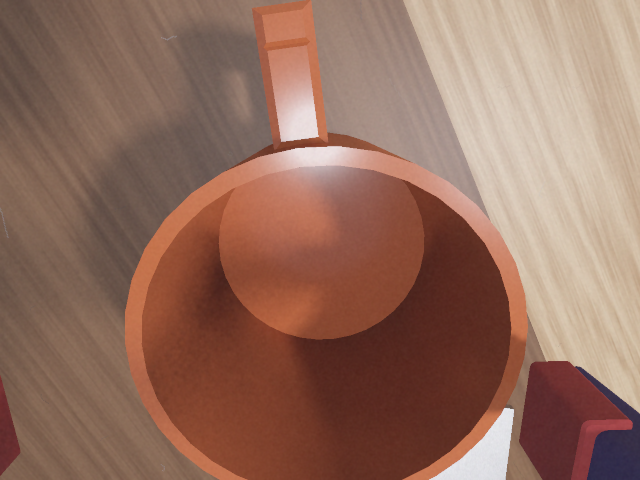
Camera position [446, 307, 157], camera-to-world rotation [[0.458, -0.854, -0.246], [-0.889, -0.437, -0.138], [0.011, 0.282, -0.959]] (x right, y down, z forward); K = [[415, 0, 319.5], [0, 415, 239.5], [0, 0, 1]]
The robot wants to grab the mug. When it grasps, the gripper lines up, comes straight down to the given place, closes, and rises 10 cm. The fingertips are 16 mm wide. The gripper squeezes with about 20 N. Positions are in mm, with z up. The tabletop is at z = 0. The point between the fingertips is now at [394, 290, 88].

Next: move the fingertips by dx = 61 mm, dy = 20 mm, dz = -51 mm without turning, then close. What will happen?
It's held firmly, and lifts cleanly.

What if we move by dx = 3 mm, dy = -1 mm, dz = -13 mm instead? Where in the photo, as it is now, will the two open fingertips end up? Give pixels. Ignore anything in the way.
[60, 366] and [506, 358]

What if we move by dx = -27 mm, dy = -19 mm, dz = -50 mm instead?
[153, 392] and [452, 387]
